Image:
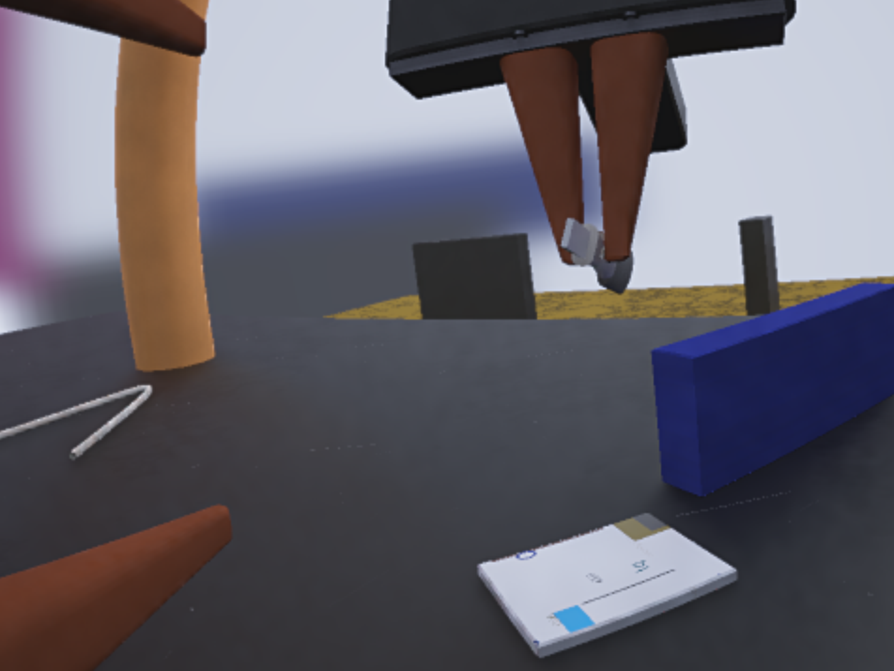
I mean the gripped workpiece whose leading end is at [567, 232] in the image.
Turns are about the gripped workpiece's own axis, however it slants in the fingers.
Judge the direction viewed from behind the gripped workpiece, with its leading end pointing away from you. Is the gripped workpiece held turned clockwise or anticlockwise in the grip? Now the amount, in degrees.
anticlockwise, 17°
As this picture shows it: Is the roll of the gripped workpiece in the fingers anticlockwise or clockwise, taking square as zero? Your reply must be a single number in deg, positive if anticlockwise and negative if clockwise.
-17
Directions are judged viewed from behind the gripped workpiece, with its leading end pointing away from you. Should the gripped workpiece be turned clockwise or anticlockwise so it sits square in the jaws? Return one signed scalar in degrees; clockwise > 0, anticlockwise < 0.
17
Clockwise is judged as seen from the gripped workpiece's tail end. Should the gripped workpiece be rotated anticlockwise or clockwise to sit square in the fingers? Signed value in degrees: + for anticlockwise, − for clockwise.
-17
